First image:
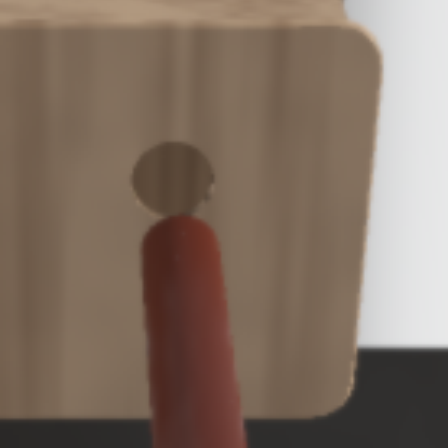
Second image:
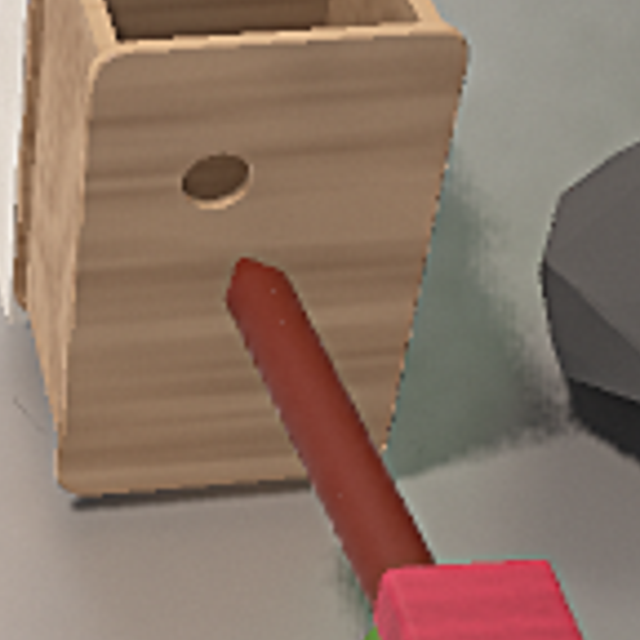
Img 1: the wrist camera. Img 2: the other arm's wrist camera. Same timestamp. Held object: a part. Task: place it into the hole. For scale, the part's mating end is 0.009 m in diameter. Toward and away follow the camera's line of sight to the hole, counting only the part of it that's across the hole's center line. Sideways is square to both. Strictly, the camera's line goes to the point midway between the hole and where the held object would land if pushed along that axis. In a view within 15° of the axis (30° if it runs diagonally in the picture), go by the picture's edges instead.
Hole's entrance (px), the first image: (172, 181)
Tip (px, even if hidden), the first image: (177, 228)
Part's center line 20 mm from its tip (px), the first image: (186, 316)
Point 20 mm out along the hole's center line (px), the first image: (179, 246)
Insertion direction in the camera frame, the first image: [0.00, -0.57, 0.82]
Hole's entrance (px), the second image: (216, 181)
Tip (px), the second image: (243, 263)
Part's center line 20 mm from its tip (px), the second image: (299, 376)
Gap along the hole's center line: 1.60 cm
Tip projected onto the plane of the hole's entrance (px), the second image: (212, 182)
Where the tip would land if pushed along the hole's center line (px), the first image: (172, 177)

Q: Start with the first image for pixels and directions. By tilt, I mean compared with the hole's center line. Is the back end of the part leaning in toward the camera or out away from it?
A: away

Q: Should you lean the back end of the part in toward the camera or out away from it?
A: toward

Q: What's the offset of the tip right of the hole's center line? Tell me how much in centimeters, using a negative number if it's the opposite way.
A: 0.00

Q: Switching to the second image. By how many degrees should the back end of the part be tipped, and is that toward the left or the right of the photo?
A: 5°, toward the left.

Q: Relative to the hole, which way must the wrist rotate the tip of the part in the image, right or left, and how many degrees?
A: Right, 5 degrees
